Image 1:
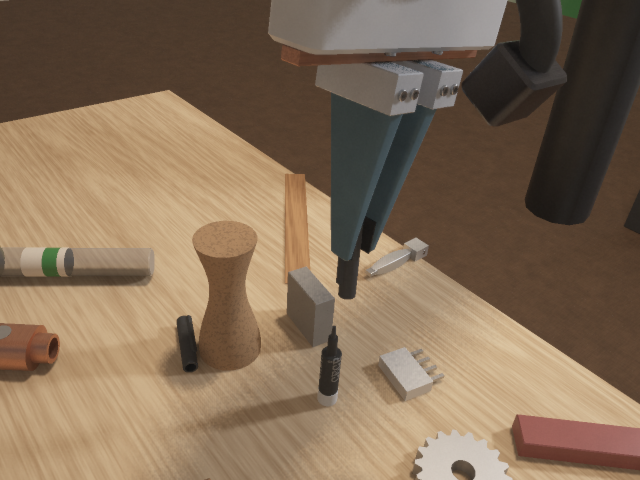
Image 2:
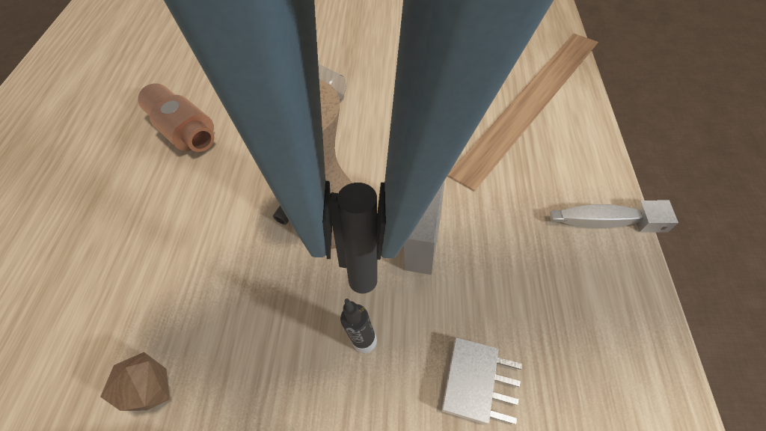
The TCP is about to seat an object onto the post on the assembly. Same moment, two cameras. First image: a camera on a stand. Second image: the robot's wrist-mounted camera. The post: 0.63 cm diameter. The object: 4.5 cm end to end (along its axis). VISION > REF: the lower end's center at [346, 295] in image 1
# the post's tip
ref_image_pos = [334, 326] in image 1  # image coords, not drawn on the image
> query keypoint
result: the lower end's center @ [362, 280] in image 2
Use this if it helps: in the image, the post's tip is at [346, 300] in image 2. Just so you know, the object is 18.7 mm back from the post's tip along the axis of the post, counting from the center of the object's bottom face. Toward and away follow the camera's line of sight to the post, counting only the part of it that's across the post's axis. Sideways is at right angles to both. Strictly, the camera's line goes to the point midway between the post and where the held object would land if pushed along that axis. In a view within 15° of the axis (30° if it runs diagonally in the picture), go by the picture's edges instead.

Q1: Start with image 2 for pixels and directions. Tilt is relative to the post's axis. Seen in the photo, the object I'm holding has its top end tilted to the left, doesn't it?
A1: No
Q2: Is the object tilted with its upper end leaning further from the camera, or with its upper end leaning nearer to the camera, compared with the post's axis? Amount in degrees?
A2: further, 3°
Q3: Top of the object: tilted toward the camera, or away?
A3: Away
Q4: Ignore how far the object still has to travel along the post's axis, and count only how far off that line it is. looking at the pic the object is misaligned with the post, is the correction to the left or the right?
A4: to the left
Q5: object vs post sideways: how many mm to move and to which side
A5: 8.0 mm, left
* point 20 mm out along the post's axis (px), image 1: [336, 299]
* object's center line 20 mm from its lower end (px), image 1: [349, 264]
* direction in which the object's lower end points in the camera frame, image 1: [-0.06, 0.88, 0.47]
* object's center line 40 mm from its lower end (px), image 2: [358, 209]
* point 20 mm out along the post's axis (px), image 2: [337, 281]
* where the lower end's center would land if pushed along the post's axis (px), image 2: [368, 299]
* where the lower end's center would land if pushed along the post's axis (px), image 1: [344, 319]
